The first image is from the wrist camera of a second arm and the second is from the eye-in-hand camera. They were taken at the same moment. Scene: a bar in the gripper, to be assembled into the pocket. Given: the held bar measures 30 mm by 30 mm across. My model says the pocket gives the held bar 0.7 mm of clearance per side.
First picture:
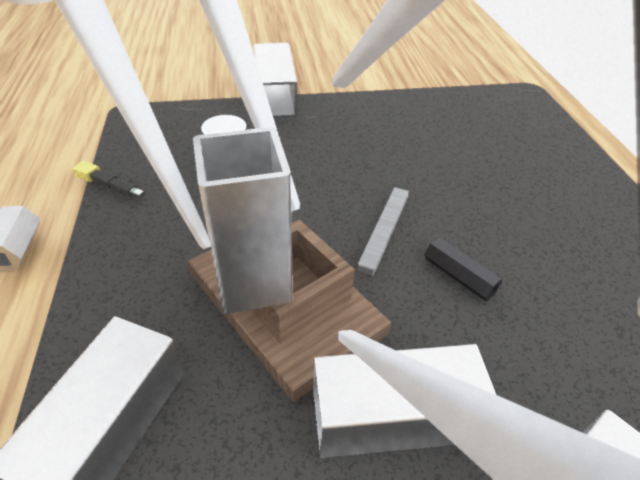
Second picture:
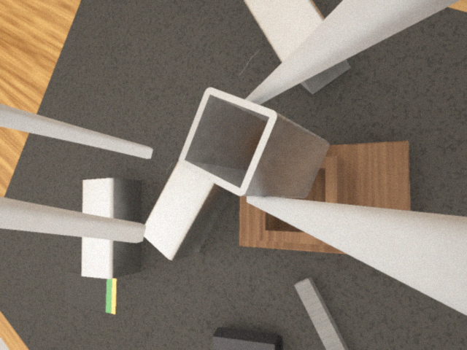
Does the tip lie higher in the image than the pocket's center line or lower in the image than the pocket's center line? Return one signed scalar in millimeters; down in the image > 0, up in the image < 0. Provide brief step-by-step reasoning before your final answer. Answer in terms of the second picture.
Tip at (291, 159), pocket at (294, 200)
Gap along the axis ≈ 1.9 mm
Pushed straight in, it lands at (292, 160)
Its miss has a component of 39.3 px up in the image
Scale that way ≈ 1.99 px/mm
Offset = 39.3 / 1.99 = 19.7 mm
=> -19.7
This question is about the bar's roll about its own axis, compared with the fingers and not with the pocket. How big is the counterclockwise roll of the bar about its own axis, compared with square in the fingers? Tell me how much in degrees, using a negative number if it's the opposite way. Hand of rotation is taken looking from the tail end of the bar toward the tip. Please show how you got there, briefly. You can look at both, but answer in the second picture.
Across its tip, its midline runs from (279, 187) to (303, 131)
Square in the fingers, that would run from (291, 189) to (291, 130)
So it's rolled about 25° clockwise
=> -25
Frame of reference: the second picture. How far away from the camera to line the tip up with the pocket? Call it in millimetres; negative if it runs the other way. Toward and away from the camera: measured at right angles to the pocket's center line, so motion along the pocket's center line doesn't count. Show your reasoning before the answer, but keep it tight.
The second picture: tip at (291, 159), pocket at (294, 200)
The first picture: tip at (253, 281), pocket at (290, 262)
Let g be the gap along the axis, d the offset away from the second picture's camera, and s the offset downward in the second picture
s ≈ -19.8 mm
In the second picture it looks 1.6 mm out along the axis: 0.33 g + 0.93 d + 0.15 s = 1.6
In the first picture it looks -7.7 mm out along the axis: 0.67 g - 0.67 d + 0.31 s = -7.7
Solving: g = 1.9 mm, d = 4.2 mm
=> -4.2
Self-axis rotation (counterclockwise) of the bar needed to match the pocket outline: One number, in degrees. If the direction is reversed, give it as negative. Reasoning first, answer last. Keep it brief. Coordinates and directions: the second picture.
Across its tip, its midline runs from (279, 187) to (303, 131)
Matched to the pocket, that would run from (291, 189) to (291, 130)
So it's rolled about 25° clockwise
=> 25
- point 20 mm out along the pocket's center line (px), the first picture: (289, 231)
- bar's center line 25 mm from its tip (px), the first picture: (249, 241)
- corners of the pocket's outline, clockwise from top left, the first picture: (242, 258), (297, 229), (337, 267), (282, 300)
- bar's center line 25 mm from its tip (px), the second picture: (272, 154)
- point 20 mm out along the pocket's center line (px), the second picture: (279, 200)
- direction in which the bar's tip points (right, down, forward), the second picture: [0.48, 0.07, 0.88]
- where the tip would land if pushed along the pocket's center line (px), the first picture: (254, 284)
